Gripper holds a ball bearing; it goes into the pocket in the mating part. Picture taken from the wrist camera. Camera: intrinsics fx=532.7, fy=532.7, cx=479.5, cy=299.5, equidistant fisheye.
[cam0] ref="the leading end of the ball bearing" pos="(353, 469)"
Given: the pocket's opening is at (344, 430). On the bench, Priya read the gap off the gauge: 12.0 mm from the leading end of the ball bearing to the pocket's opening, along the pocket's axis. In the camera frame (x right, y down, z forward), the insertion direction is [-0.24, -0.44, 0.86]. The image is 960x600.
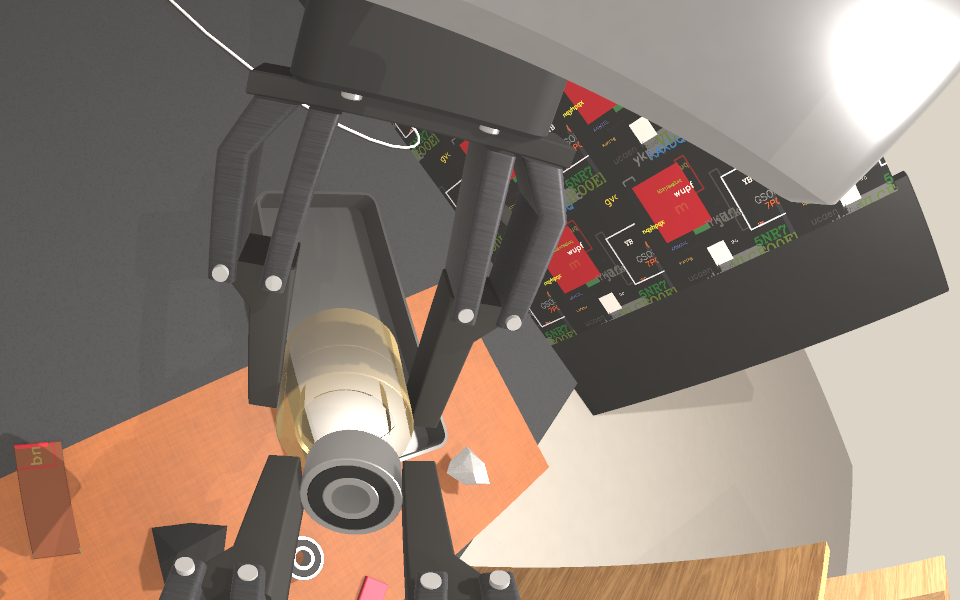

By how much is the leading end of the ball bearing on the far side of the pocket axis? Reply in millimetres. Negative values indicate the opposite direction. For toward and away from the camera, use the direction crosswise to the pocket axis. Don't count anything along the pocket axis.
6.0

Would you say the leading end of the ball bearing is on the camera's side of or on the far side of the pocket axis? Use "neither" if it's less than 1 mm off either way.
Far side

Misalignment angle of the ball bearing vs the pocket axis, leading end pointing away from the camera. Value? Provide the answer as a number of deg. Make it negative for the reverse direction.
6

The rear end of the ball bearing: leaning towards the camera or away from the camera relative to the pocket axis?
Towards

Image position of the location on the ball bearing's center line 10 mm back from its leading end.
(351, 489)

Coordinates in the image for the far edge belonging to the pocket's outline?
(347, 463)

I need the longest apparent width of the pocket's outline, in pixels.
93

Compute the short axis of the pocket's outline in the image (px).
71

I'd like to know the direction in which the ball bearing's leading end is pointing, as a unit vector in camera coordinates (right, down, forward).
[-0.14, -0.35, 0.93]

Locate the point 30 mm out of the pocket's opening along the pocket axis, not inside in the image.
(349, 499)

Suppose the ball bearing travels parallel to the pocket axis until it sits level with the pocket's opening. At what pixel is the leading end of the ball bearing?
(351, 443)
